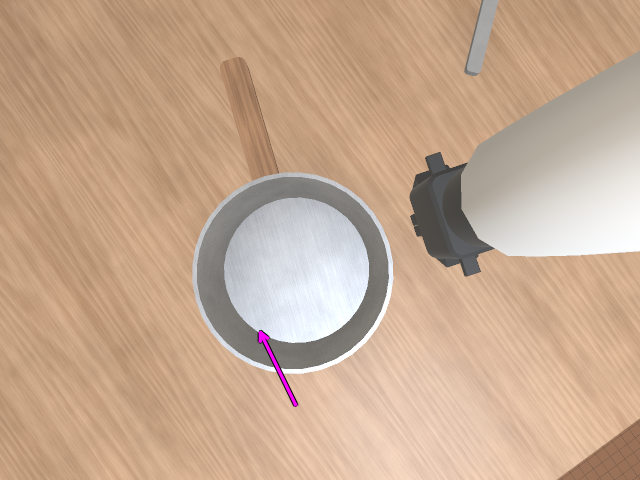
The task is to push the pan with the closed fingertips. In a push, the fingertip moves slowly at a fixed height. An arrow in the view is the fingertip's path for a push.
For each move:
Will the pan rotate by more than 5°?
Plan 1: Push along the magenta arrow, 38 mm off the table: Yes
